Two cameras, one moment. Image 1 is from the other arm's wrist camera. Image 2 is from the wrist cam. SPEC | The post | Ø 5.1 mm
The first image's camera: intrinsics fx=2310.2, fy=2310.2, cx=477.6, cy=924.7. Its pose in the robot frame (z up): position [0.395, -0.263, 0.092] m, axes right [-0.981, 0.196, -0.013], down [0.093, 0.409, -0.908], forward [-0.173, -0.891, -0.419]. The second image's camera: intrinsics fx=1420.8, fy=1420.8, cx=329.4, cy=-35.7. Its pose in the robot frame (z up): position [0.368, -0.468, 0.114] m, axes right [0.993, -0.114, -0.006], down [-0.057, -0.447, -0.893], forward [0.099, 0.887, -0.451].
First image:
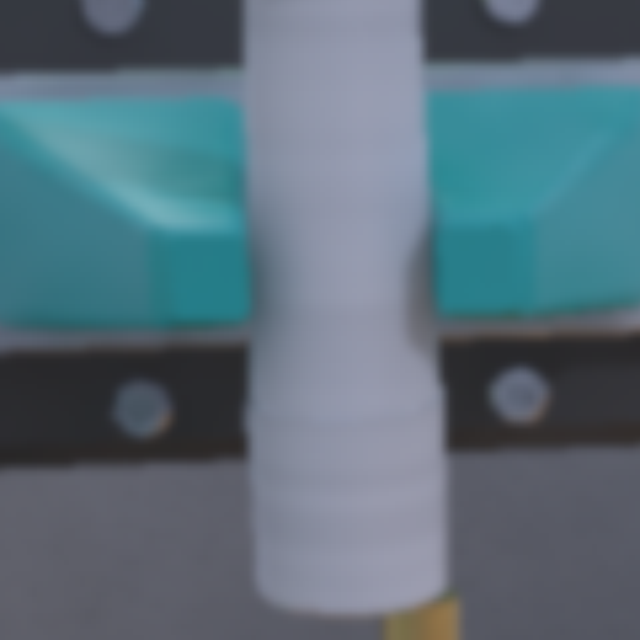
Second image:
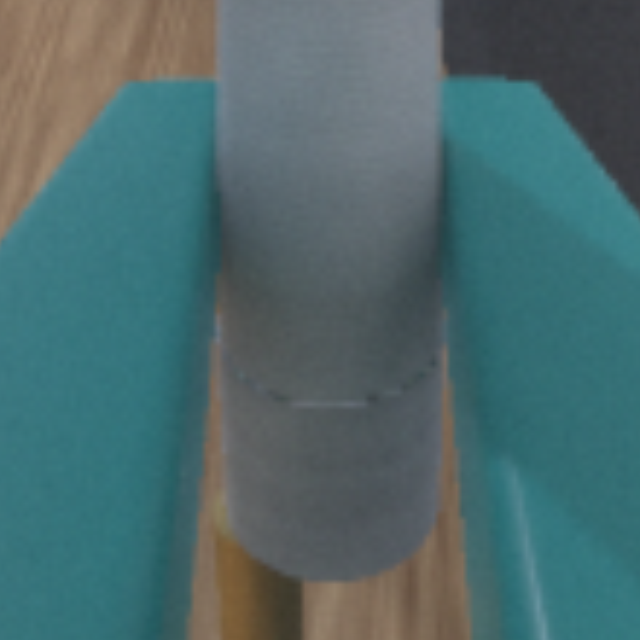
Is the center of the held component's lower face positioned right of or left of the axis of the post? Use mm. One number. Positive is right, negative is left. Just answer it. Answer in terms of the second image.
4
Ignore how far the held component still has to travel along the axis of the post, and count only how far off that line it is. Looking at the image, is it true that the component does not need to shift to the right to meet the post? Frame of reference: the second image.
Yes
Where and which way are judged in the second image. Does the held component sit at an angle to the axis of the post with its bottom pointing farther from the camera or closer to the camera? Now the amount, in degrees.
0.9 deg closer
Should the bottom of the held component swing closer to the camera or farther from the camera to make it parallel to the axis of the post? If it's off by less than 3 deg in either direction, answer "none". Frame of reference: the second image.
none
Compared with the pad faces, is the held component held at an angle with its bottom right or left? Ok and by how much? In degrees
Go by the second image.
0.4 deg right
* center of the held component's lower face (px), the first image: [352, 588]
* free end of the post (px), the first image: [419, 594]
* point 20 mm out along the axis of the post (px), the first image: [412, 285]
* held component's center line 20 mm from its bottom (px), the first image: [341, 277]
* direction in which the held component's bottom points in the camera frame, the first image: [0.01, 0.90, 0.43]
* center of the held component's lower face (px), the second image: [332, 498]
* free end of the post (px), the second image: [256, 509]
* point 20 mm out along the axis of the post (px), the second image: [244, 231]
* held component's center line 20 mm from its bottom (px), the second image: [330, 214]
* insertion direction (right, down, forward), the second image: [0.01, 0.89, 0.45]
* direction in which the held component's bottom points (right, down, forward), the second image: [0.01, 0.90, 0.44]
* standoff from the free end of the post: 1 mm
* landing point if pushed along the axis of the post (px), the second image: [332, 506]
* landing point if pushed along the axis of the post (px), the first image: [352, 598]
